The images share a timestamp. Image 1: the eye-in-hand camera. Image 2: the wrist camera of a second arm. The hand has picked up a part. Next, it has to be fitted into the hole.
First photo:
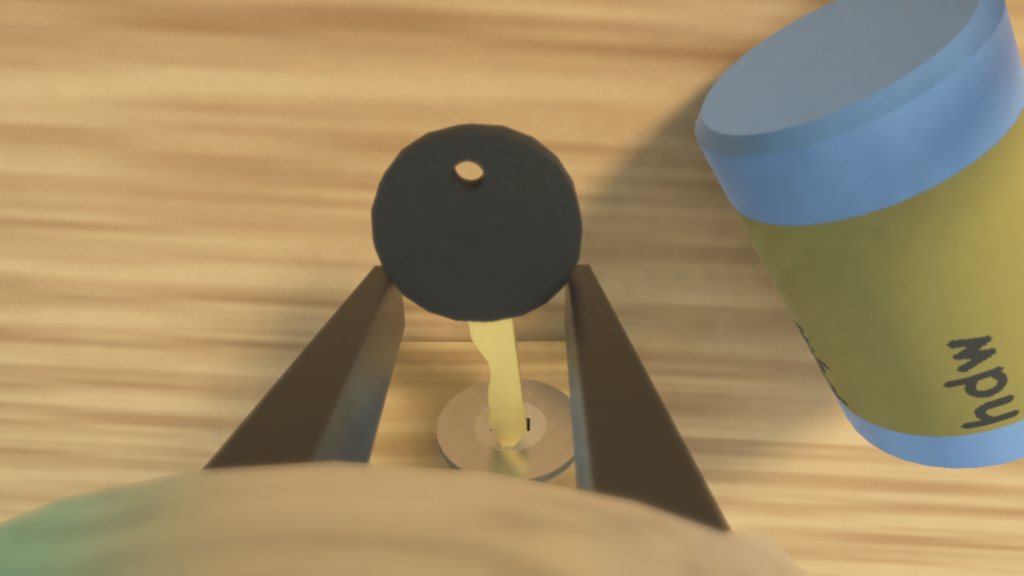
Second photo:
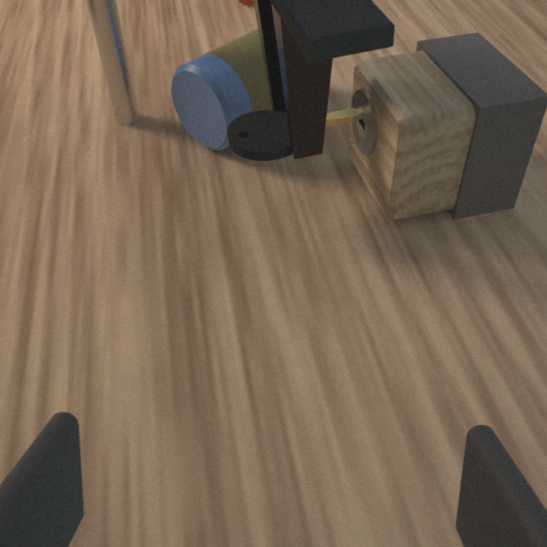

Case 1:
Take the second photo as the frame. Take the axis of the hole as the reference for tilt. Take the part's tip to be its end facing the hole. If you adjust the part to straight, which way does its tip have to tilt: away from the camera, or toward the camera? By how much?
Toward the camera, 4 degrees

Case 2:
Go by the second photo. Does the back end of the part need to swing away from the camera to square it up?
Yes

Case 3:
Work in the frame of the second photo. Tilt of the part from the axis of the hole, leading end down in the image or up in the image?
up

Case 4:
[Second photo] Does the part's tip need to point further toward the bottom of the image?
Yes

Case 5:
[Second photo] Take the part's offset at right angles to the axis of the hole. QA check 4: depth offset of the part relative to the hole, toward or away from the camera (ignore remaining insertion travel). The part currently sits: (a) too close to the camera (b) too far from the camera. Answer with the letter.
a

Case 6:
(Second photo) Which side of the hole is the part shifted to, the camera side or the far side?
The camera side, 2.3 mm.

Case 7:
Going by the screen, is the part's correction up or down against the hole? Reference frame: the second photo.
The correction is down on the screen.

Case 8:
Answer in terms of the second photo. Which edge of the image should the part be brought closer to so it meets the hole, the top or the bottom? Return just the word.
bottom

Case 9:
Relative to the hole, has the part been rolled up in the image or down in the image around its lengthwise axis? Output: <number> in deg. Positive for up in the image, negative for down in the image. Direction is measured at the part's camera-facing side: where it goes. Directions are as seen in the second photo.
0
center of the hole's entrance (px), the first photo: (510,424)
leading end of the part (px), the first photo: (508,440)
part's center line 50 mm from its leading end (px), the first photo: (466,150)
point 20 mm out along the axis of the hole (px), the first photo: (507,328)
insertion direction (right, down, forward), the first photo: [0.02, 0.85, 0.52]
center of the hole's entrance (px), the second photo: (361,122)
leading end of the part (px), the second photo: (362,113)
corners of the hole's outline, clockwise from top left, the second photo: (359,114), (365,123), (364,130), (358,121)
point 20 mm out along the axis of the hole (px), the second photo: (312,130)
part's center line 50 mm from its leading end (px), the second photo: (236,140)
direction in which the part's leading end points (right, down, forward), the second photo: [0.94, -0.25, 0.21]
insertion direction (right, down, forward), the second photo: [0.97, -0.19, 0.16]
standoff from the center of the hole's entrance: 0.2 mm
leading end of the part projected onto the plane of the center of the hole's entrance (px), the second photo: (362,113)
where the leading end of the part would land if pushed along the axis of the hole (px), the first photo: (508,441)
